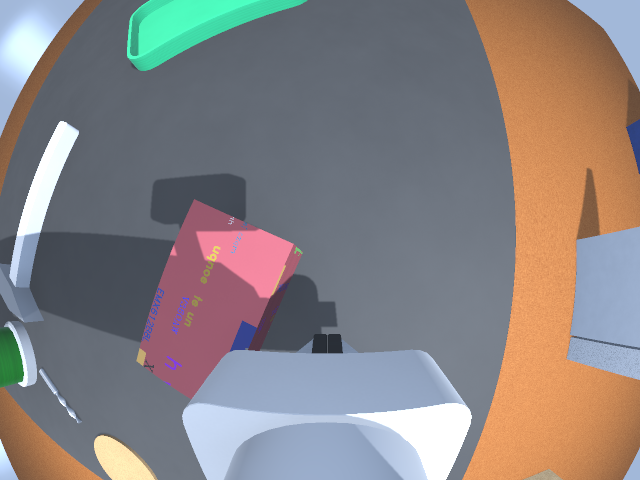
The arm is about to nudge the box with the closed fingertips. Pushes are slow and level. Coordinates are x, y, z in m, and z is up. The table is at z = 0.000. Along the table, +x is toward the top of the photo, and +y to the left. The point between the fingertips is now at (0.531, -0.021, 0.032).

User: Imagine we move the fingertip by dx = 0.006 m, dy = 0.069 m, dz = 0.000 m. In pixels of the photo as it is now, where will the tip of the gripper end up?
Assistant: (208, 326)

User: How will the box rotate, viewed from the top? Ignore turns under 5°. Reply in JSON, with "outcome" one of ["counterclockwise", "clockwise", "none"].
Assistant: {"outcome": "clockwise"}
